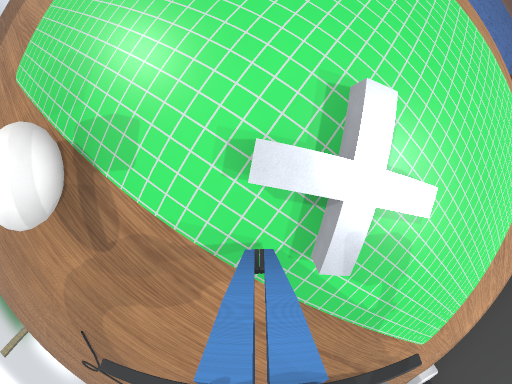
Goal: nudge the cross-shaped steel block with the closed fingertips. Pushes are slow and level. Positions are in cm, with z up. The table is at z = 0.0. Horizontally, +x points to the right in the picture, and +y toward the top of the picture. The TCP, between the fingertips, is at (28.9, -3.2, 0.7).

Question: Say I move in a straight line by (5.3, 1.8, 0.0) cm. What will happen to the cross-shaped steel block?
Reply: It slides, and turns counterclockwise by about 25° (seen from above).
